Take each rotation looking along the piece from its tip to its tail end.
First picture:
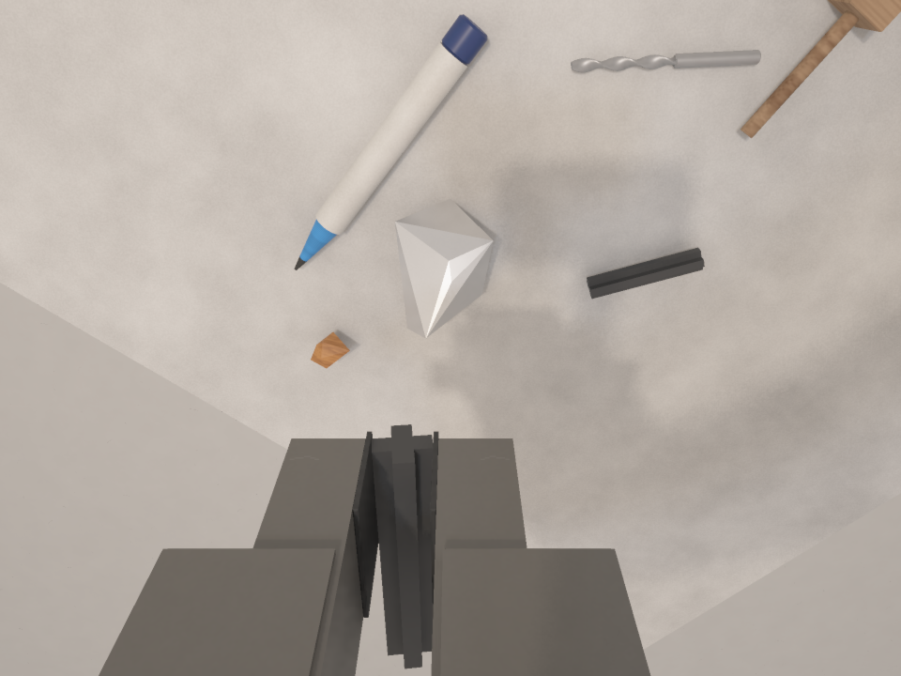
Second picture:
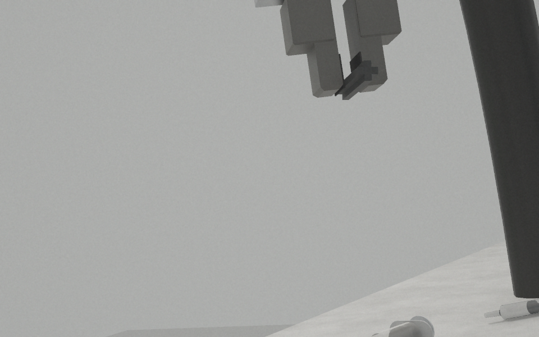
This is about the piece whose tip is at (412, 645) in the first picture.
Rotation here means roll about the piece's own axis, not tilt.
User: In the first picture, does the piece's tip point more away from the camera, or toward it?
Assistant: Away

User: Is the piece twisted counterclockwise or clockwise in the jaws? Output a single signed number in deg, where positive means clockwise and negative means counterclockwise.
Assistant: 6

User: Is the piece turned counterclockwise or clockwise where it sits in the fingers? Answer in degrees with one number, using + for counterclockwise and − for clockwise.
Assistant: -6
